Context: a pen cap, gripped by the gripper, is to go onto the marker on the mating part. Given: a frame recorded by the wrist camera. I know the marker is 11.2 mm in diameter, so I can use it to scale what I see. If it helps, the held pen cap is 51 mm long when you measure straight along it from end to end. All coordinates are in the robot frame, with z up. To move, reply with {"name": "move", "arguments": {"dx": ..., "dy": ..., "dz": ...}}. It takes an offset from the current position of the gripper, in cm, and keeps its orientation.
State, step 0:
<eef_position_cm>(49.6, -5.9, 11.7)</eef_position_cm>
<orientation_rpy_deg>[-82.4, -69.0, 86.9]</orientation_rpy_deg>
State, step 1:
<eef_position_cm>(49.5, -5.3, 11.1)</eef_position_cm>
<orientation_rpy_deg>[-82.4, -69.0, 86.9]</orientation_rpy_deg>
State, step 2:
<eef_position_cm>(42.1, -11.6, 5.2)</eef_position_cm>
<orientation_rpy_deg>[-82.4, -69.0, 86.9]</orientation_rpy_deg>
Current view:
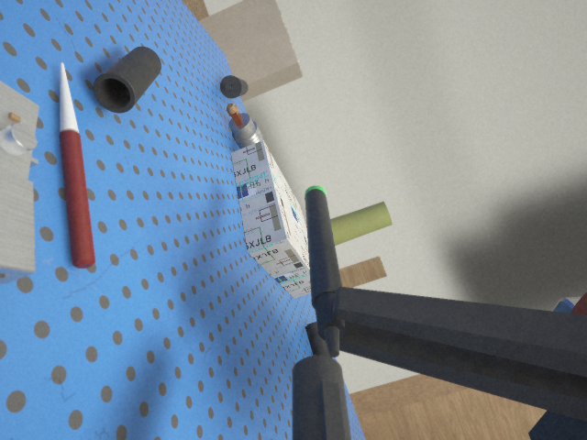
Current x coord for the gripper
42.1 cm
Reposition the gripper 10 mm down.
{"name": "move", "arguments": {"dx": 0.0, "dy": 0.0, "dz": -1.0}}
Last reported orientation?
[-82.4, -69.0, 86.9]
